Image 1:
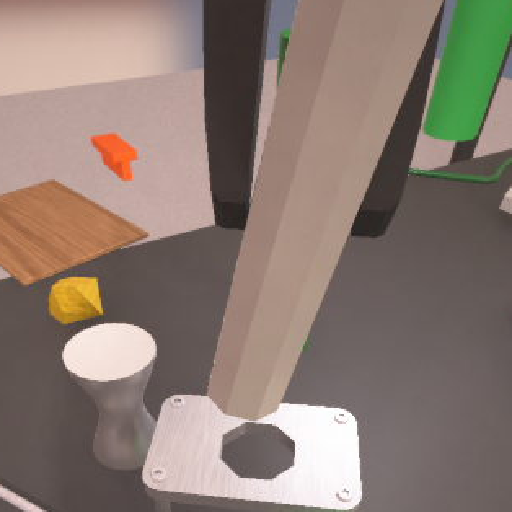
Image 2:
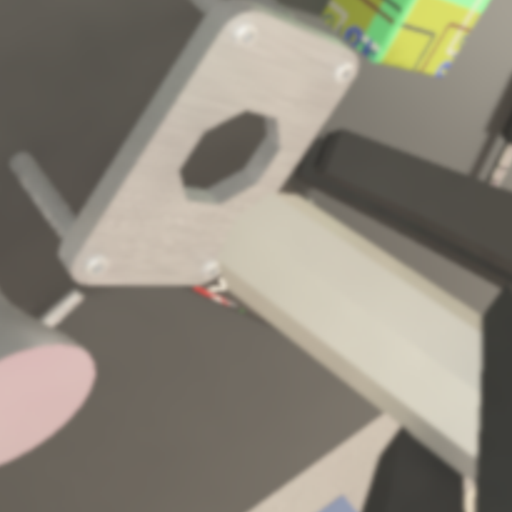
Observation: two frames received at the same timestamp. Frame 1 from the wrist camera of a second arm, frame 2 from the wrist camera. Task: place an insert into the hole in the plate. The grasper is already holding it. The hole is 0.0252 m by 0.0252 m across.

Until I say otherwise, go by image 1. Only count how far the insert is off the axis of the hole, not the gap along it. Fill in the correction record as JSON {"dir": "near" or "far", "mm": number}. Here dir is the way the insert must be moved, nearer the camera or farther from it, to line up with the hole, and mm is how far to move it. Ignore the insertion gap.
{"dir": "near", "mm": 3.7}
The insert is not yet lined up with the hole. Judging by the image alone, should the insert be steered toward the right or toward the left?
Toward the right
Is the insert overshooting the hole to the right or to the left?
left
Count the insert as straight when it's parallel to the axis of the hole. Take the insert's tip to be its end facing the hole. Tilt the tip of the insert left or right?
Right
